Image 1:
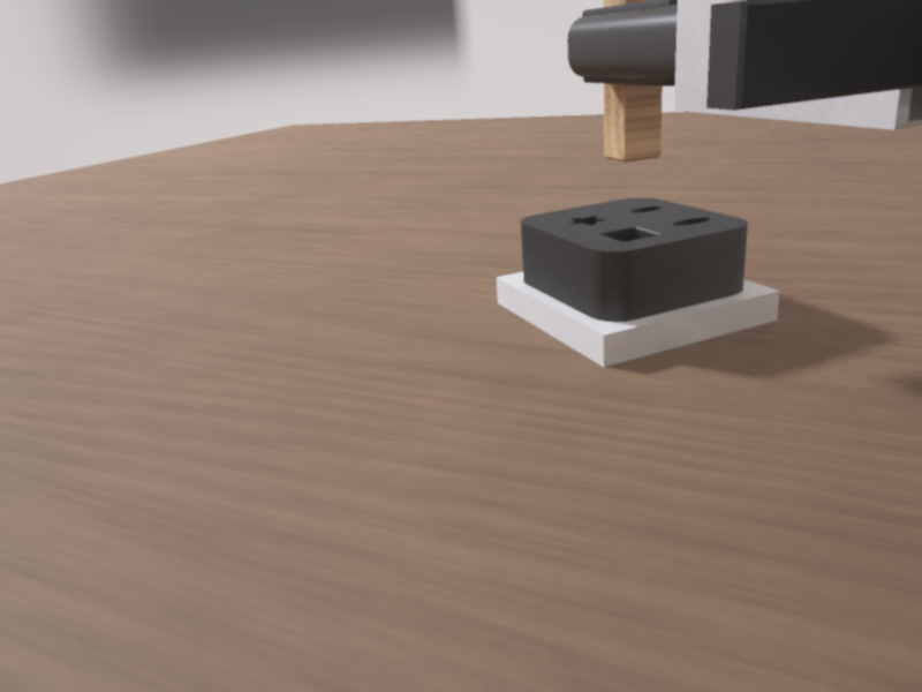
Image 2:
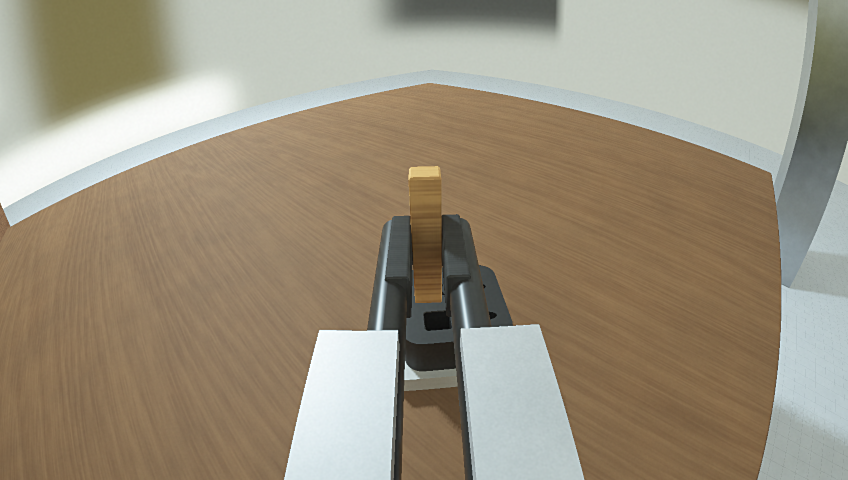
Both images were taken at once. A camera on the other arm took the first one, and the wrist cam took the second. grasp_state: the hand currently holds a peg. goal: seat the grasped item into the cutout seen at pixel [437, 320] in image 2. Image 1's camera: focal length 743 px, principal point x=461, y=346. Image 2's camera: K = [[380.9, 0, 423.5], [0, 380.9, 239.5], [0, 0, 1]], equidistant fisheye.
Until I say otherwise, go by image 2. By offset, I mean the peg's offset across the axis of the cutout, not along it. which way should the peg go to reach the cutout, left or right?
right
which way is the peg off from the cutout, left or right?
left
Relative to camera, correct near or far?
Far
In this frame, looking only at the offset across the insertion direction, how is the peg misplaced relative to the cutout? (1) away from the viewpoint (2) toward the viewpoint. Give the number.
2
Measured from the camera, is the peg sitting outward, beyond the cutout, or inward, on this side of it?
Inward
